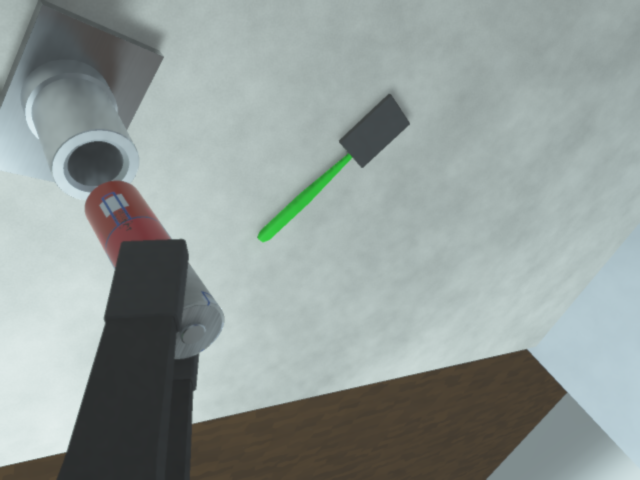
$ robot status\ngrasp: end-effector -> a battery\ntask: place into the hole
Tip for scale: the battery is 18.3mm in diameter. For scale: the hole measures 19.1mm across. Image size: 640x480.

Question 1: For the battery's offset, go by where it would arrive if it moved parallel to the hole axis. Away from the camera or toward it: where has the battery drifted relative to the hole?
Toward it
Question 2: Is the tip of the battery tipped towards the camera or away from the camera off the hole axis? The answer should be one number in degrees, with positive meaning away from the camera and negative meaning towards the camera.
+6
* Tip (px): (113, 205)
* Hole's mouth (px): (97, 166)
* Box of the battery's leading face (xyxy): [84, 180, 141, 229]
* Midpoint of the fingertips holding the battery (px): (164, 282)
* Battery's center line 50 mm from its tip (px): (169, 296)
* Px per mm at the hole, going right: 3.0
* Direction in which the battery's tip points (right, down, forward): [-0.54, -0.53, 0.66]
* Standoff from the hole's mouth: 25.5 mm
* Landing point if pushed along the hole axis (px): (94, 162)
